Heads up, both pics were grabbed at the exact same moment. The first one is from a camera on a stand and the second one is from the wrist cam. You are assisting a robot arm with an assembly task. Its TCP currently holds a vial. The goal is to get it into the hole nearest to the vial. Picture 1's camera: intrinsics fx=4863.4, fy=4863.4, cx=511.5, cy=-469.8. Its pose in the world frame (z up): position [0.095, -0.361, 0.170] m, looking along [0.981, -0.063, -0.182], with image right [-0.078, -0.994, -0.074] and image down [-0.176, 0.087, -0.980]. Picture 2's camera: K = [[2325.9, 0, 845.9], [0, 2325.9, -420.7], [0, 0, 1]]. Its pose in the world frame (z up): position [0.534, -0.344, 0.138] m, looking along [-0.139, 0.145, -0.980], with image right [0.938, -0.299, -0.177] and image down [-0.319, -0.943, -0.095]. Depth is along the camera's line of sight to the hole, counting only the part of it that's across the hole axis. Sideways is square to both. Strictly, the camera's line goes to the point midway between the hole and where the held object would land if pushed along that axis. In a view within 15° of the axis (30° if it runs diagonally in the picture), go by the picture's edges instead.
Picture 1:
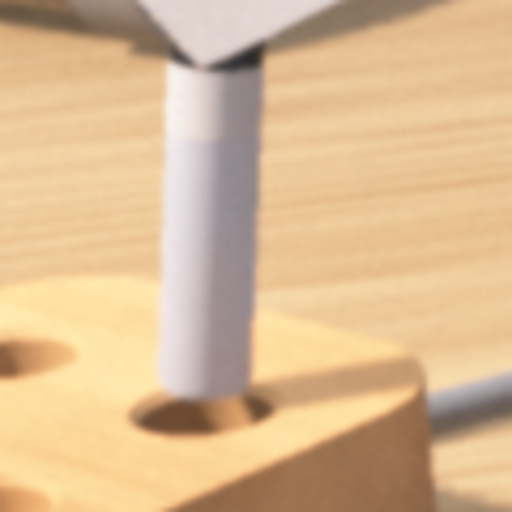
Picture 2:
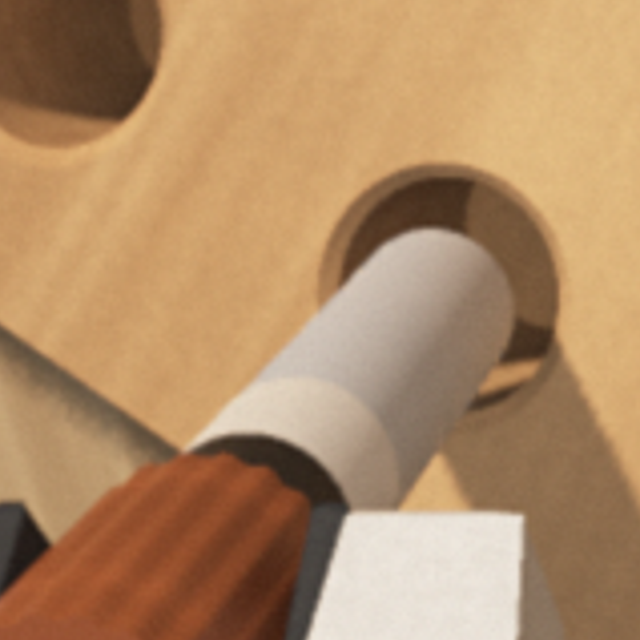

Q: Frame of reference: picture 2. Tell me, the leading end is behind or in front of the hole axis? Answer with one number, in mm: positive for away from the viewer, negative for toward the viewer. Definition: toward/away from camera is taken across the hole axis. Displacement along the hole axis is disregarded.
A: -0.4
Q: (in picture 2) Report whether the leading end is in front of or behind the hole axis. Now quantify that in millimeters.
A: In front, 0.4 mm
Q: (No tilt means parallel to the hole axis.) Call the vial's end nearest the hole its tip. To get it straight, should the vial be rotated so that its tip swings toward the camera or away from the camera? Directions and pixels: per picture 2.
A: Toward the camera
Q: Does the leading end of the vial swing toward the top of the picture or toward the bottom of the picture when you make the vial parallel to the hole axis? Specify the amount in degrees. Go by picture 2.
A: Down, 8 degrees
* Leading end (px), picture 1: (204, 387)
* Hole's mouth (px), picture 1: (205, 408)
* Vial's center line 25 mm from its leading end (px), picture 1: (215, 97)
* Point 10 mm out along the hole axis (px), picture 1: (195, 295)
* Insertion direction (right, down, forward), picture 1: [0.07, 0.98, 0.18]
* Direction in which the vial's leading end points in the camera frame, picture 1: [-0.04, 0.99, 0.11]
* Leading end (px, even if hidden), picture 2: (438, 305)
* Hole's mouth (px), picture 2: (442, 298)
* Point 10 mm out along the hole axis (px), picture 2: (366, 343)
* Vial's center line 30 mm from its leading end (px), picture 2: (231, 562)
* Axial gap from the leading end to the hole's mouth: 1.7 mm
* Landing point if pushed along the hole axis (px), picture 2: (450, 298)
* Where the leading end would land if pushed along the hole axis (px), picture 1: (206, 406)
